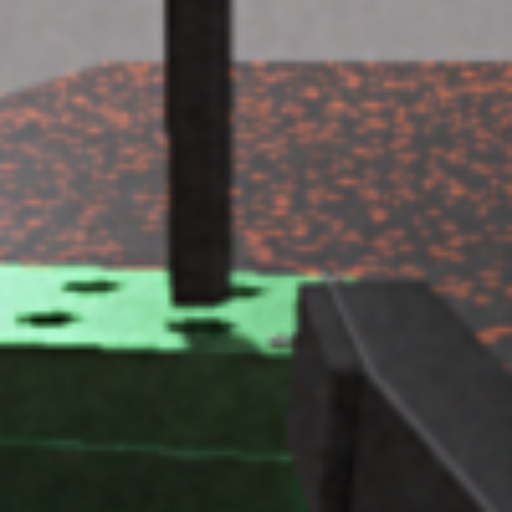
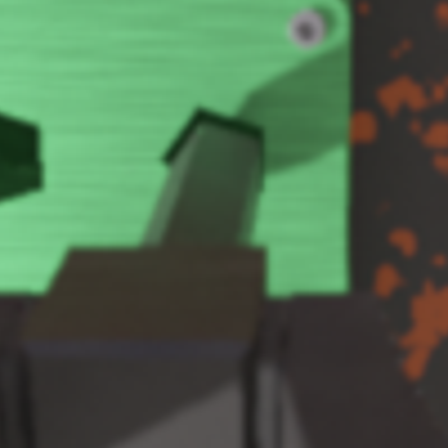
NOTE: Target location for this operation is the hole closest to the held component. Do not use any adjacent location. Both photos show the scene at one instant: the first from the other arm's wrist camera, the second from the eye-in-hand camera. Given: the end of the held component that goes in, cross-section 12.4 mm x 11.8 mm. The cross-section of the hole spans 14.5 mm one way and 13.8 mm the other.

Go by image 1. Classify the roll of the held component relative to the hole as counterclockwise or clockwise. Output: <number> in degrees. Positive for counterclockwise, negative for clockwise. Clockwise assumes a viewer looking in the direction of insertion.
0

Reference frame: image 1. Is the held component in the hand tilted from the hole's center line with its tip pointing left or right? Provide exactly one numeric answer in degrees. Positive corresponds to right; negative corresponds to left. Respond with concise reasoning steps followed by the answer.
Tip at (198, 303)
50 mm back along its center line: (194, 23)
If it were straight, that would be at (194, 23)
The difference has a component of 0.0 px left
At about 5.76 px/mm, that's 0.0 / 5.76 = 0.0 mm
Its tail end leans asin(0.0 / 50) = 0° that way
Final answer: 0
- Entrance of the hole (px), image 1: (199, 325)
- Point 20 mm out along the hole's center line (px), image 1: (198, 216)
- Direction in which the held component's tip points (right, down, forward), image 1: [0.03, 0.97, 0.25]
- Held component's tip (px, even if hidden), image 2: (219, 168)
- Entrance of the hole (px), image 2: (217, 159)
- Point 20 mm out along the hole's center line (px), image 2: (203, 204)
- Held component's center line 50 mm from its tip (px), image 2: (180, 305)
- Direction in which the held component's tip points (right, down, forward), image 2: [-0.02, -0.39, 0.92]
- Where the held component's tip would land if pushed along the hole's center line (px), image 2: (222, 159)
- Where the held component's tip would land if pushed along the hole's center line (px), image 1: (198, 326)
